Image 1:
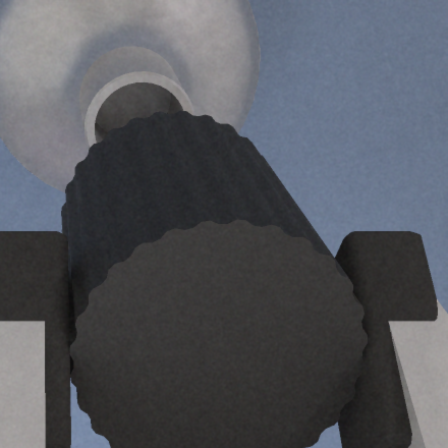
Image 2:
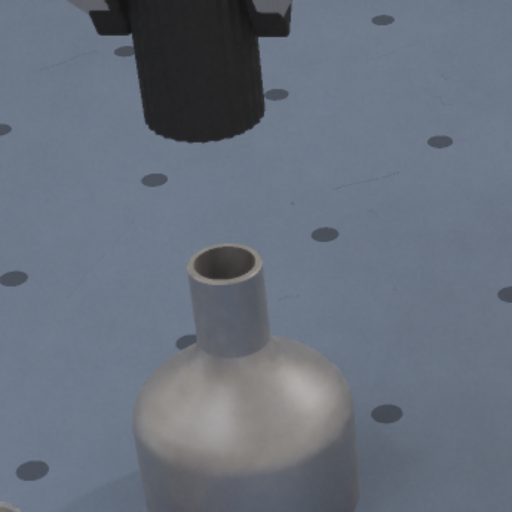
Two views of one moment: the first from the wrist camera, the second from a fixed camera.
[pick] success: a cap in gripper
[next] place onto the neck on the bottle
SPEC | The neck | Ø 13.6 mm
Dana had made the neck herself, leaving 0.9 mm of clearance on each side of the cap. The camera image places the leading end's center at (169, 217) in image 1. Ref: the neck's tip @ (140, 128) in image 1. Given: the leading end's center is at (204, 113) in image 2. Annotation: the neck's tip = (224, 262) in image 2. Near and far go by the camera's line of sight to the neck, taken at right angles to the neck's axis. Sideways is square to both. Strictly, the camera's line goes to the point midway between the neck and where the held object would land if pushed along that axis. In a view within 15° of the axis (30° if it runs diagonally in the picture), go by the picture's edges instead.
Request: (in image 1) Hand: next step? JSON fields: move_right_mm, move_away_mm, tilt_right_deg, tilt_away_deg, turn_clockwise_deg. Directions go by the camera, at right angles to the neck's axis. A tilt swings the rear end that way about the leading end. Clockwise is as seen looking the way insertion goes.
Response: {"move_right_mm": 0.2, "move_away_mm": -0.4, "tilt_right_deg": 0, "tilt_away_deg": 0, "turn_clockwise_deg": 0}
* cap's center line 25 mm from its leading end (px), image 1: (210, 339)
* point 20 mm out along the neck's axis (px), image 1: (158, 179)
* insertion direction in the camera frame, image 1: [0.00, -0.43, 0.90]
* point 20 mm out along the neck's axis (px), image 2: (212, 164)
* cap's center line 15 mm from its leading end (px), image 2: (194, 30)
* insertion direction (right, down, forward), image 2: [0.01, 0.75, 0.66]
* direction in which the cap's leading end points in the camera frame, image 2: [0.01, 0.75, 0.66]
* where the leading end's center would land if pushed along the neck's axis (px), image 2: (224, 264)
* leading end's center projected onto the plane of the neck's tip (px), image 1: (139, 131)
